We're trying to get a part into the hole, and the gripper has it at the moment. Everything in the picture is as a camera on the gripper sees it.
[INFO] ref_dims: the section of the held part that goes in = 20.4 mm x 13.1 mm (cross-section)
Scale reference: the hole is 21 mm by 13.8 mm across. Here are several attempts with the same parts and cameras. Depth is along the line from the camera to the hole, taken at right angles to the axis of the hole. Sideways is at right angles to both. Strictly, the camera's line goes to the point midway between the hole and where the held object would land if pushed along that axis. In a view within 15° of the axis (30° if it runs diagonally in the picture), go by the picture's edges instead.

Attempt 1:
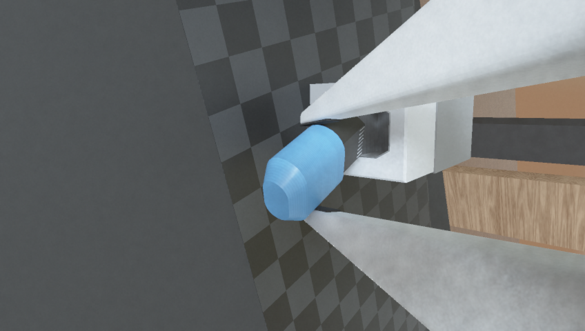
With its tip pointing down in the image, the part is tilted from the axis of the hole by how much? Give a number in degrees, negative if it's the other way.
-23.4
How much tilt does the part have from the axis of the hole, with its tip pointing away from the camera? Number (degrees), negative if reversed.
-5.8
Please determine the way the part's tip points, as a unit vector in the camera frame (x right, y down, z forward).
[0.60, -0.53, 0.59]

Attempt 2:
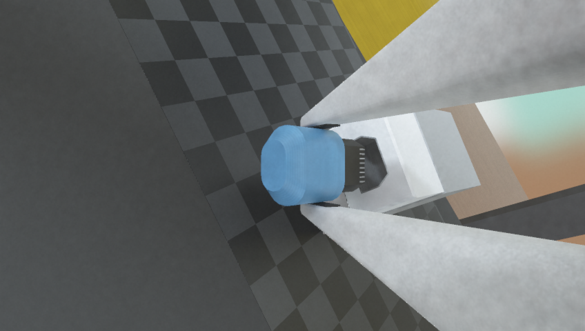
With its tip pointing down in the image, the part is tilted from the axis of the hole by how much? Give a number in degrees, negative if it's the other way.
1.7
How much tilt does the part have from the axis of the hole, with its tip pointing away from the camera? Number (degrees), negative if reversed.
1.0
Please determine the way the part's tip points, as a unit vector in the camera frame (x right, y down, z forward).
[0.65, 0.00, 0.76]

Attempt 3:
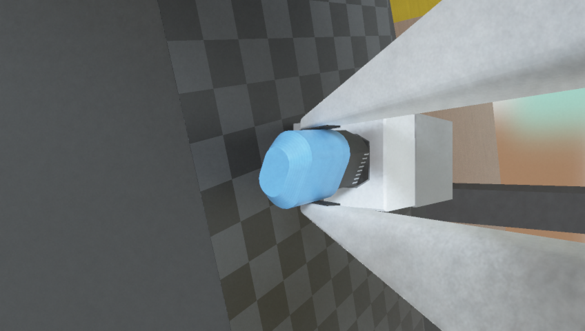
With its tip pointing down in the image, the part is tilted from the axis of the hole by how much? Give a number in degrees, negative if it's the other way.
-4.9
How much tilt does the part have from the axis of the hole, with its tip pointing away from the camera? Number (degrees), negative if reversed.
-0.4
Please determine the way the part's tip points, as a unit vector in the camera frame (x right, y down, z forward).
[0.64, -0.09, 0.76]

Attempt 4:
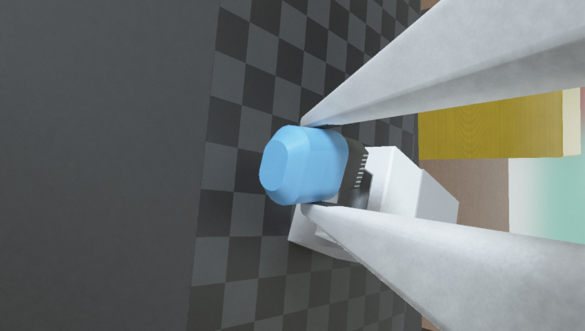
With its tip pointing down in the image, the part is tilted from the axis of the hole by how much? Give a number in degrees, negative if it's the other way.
-18.5
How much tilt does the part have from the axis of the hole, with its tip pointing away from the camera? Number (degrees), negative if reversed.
11.7
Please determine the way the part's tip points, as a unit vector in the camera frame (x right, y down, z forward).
[0.65, 0.00, 0.76]

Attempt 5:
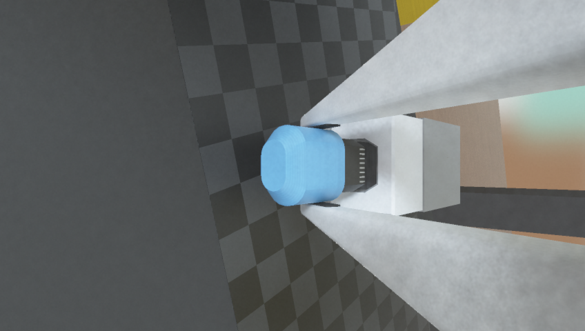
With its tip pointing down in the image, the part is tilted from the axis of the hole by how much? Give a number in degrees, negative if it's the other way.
0.0
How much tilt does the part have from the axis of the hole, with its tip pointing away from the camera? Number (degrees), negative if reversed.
0.0
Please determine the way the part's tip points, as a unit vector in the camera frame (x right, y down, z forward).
[0.65, 0.00, 0.76]

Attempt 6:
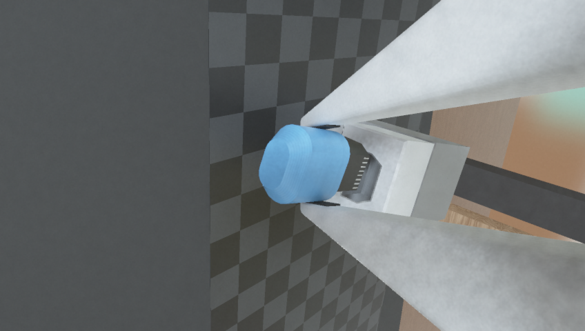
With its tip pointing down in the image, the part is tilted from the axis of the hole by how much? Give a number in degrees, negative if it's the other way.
0.9
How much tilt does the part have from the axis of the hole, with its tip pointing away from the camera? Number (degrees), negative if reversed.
0.3
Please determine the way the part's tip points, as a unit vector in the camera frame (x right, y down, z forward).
[0.64, 0.02, 0.77]
